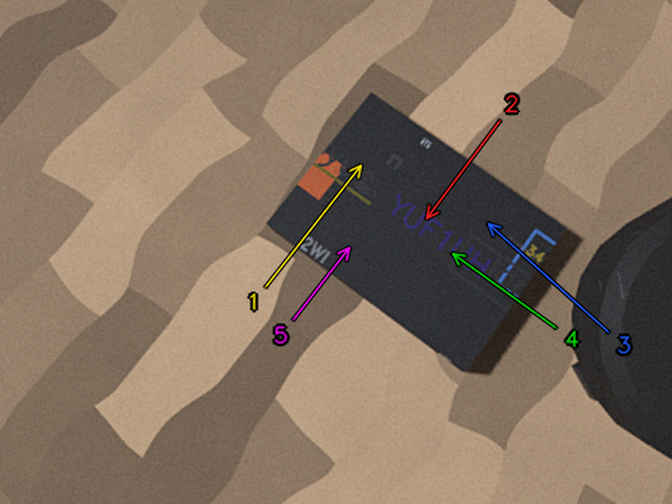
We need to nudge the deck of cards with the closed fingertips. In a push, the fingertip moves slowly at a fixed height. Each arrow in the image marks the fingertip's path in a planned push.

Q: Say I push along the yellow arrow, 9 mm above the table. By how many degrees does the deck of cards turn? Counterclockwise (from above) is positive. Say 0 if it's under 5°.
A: -42

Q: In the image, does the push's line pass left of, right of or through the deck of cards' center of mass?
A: Left of it

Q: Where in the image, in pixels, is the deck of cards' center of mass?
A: (416, 230)

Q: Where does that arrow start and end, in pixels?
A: From (265, 286) to (360, 165)
